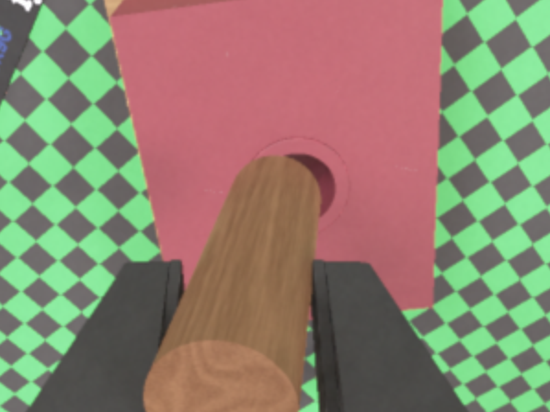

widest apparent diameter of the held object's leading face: 91 px
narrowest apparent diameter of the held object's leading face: 85 px
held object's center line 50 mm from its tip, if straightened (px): (285, 336)
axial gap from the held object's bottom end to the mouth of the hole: 38.1 mm

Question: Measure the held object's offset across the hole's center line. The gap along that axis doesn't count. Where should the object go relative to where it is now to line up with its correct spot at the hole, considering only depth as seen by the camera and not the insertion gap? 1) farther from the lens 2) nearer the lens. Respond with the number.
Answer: 1

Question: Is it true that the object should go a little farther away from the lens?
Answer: Yes

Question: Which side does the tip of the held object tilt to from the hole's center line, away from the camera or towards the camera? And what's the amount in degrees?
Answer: away, 5.5 deg

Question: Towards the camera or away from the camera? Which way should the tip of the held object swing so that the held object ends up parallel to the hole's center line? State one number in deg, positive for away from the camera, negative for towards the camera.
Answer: -5.5
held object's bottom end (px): (275, 199)
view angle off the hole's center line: 24.9 deg
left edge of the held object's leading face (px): (230, 203)

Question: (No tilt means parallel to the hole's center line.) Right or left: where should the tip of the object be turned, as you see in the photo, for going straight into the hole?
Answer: left

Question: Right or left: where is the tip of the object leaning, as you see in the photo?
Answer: right
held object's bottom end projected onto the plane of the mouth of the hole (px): (270, 137)
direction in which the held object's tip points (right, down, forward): [0.13, -0.49, 0.86]
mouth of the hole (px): (296, 190)
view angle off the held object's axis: 21.3 deg
